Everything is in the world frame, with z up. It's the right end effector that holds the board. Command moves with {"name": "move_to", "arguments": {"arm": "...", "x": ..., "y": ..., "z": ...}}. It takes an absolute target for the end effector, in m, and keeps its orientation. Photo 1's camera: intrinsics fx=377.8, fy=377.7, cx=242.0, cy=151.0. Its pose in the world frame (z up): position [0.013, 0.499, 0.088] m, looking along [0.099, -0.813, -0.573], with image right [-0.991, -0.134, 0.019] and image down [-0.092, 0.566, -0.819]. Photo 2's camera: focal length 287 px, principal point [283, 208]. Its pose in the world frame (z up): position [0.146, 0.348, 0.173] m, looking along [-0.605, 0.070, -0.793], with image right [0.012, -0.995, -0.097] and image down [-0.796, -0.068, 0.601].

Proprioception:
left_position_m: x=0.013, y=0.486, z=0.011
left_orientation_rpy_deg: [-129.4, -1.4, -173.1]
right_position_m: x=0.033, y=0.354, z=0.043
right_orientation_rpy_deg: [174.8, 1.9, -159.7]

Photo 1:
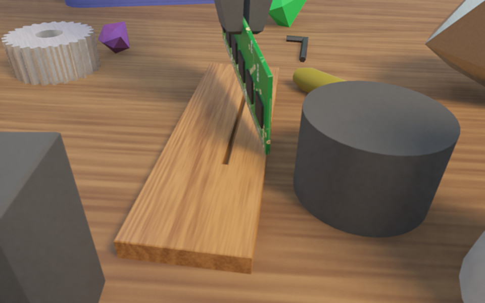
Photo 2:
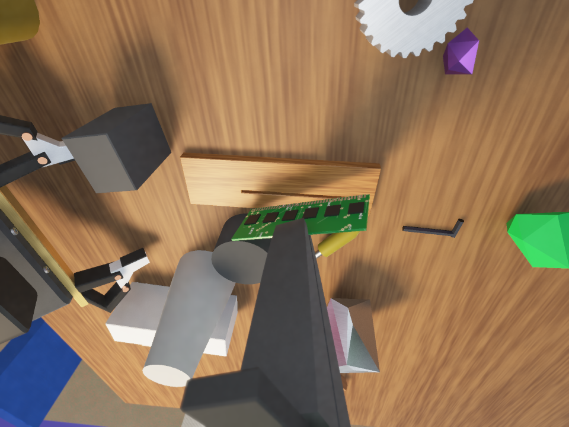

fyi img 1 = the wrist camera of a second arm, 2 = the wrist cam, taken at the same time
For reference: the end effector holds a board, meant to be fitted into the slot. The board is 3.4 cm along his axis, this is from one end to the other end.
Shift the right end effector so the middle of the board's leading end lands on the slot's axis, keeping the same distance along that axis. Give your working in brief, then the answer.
Now at x=0.033, y=0.354, z=0.043
Move by x=0.000, y=0.003, z=0.000
x: 0.033 + 0.000 = 0.033
y: 0.354 + 0.003 = 0.357
z: 0.043 + 0.000 = 0.043
Answer: {"name": "move_to", "arguments": {"arm": "right", "x": 0.033, "y": 0.357, "z": 0.043}}

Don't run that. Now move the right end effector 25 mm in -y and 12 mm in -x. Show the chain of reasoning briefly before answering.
Now at x=0.033, y=0.354, z=0.043
Move by x=-0.012, y=-0.025, z=0.000
x: 0.033 - 0.012 = 0.021
y: 0.354 - 0.025 = 0.329
z: 0.043 + 0.000 = 0.043
Answer: {"name": "move_to", "arguments": {"arm": "right", "x": 0.021, "y": 0.329, "z": 0.043}}
